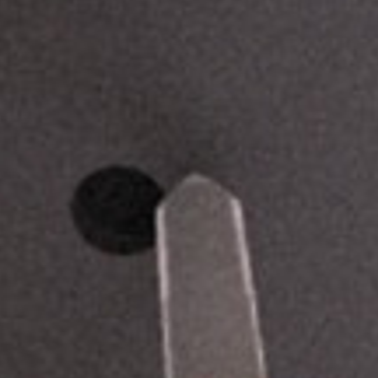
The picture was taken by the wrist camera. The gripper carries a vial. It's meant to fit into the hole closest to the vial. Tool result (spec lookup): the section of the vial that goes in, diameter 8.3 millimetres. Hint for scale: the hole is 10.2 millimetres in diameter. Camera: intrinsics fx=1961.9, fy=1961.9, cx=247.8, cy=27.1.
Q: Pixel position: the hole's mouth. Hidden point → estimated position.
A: (120, 211)

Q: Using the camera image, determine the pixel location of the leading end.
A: (195, 182)

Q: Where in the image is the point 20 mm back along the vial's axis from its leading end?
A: (206, 289)

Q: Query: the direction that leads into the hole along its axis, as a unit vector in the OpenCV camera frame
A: [0.09, -0.34, 0.94]

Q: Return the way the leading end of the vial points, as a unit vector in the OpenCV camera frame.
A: [-0.08, -0.41, 0.91]

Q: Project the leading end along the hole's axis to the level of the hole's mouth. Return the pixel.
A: (195, 181)

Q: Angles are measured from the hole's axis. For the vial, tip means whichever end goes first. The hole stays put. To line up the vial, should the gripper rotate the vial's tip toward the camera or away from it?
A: Rotate the tip 2° away from the camera.

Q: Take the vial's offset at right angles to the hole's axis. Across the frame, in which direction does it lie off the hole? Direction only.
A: right

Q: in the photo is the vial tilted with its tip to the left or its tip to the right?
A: left

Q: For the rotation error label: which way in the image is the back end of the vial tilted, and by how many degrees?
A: Right, 10°

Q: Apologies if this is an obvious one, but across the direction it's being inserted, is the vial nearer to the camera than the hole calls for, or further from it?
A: nearer

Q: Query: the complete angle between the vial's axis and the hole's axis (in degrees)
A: 11
